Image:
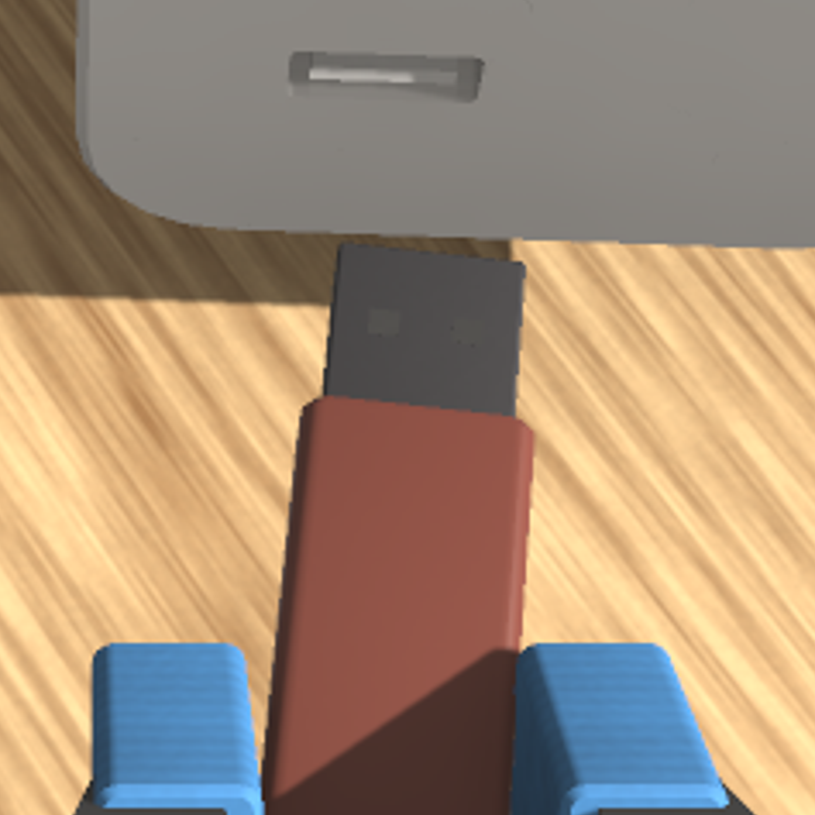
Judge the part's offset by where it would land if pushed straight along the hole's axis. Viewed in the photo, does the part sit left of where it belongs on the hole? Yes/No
No
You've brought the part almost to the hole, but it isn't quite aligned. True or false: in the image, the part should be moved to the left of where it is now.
True
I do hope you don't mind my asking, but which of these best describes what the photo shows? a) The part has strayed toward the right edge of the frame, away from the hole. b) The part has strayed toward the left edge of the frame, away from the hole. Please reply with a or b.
a
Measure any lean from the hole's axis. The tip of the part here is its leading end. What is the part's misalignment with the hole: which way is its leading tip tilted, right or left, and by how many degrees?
Right, 5 degrees
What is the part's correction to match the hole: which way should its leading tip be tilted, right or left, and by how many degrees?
Left, 5 degrees
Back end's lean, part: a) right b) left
b
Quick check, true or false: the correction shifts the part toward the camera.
True
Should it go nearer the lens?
Yes
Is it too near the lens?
No
